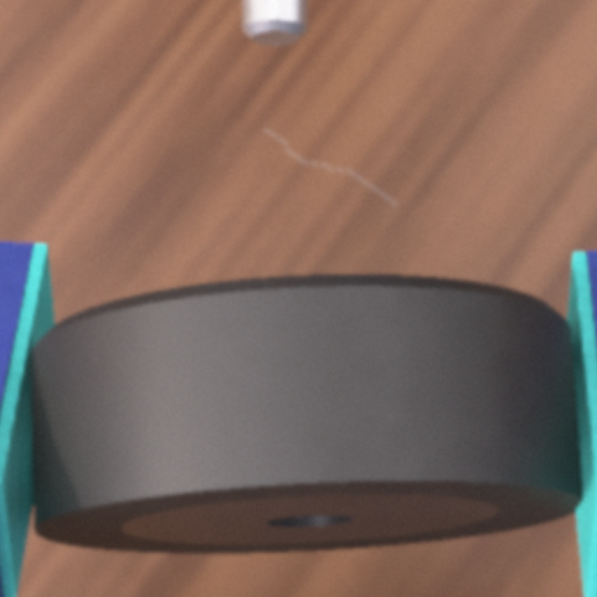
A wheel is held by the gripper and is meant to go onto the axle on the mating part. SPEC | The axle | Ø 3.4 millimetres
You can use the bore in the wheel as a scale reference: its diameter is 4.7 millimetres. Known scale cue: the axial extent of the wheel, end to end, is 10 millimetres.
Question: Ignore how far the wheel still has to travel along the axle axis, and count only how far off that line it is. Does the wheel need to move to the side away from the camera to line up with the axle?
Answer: No
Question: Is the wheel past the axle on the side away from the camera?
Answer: Yes
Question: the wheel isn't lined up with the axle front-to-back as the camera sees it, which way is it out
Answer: back, away from the camera
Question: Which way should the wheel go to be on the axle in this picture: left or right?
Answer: left
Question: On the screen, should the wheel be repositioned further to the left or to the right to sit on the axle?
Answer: It should be repositioned further to the left.
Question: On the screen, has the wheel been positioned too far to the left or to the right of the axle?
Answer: It has been positioned too far to the right.
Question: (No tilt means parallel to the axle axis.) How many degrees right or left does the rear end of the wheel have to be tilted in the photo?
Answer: 3° left.
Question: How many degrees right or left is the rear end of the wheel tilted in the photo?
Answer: 3° right.
